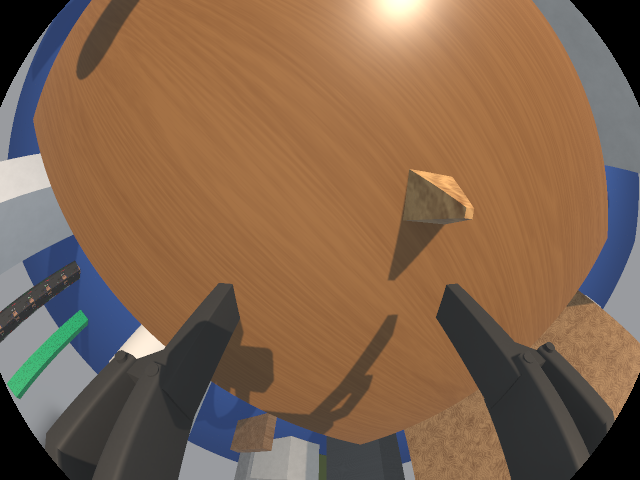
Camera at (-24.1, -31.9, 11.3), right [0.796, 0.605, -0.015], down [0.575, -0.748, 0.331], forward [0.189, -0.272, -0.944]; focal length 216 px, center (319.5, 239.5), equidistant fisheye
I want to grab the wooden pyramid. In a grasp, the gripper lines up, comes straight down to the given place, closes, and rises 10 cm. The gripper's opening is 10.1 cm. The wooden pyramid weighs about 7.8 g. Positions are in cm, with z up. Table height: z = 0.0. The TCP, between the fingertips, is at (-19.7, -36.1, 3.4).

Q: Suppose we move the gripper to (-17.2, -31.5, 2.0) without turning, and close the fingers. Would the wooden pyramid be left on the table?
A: Yes.

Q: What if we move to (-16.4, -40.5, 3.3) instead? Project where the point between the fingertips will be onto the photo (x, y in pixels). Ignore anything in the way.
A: (336, 375)

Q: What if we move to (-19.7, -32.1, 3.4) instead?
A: (404, 242)
